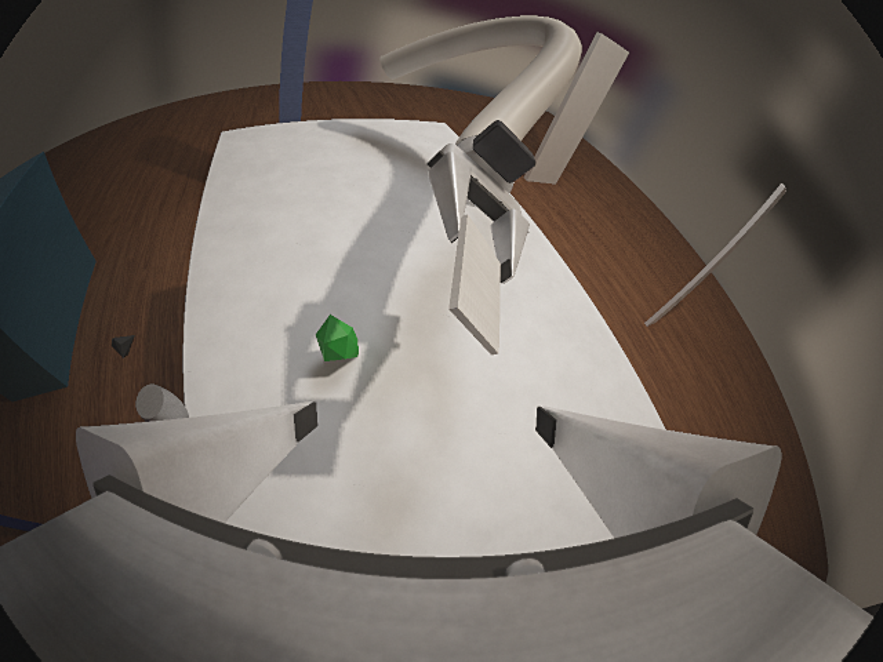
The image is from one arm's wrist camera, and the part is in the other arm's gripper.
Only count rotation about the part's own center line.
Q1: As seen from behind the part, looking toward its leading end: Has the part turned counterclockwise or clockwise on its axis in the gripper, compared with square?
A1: counterclockwise

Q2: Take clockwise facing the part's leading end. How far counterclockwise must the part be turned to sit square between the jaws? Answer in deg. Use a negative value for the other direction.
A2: 17

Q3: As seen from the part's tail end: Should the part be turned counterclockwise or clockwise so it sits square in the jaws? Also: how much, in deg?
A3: 17° clockwise

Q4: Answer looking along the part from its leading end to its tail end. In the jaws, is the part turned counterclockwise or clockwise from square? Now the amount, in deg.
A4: 17° clockwise
